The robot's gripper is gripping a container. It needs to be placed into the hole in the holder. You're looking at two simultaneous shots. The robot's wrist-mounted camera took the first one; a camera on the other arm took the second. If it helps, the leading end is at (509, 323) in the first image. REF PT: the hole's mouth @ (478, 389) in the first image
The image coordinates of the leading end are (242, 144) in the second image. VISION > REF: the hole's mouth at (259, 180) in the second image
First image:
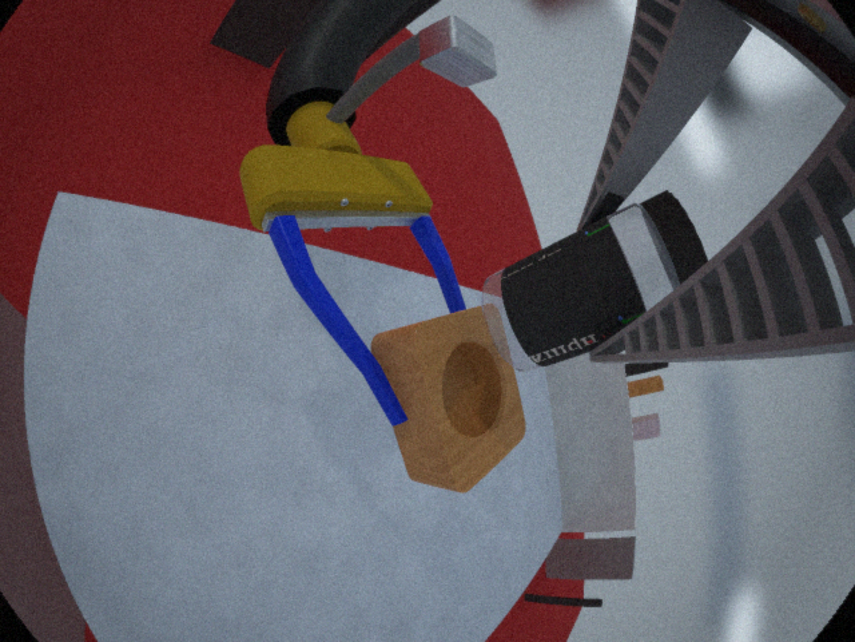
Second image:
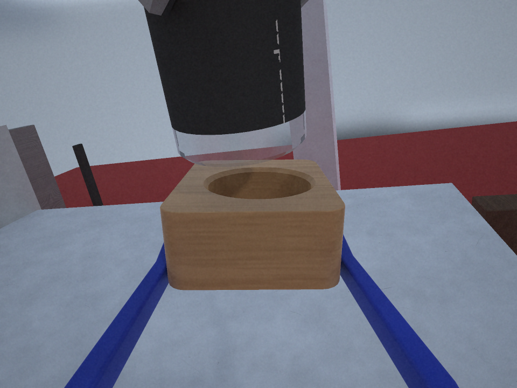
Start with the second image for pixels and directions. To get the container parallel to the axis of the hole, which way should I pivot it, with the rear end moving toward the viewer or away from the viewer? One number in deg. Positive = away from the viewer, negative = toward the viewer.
+8
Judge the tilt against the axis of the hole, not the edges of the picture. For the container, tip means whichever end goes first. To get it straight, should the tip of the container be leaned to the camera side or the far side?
Lean it 8° to the camera side.
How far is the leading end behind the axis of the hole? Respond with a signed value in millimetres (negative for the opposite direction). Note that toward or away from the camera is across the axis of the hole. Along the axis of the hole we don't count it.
-27
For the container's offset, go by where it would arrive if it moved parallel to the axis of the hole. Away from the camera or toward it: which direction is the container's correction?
Away from the camera.
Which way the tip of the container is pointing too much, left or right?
It points too much to the right.
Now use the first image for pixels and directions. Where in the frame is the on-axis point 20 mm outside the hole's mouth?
(513, 386)
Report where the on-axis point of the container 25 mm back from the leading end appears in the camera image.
(558, 303)
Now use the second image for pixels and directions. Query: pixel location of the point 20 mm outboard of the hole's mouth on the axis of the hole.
(258, 137)
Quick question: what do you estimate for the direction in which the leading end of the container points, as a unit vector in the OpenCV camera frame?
[0.11, 0.88, 0.45]
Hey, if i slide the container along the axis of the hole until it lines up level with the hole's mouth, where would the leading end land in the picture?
(244, 201)
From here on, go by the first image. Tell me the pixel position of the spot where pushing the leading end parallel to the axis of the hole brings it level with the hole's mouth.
(471, 331)
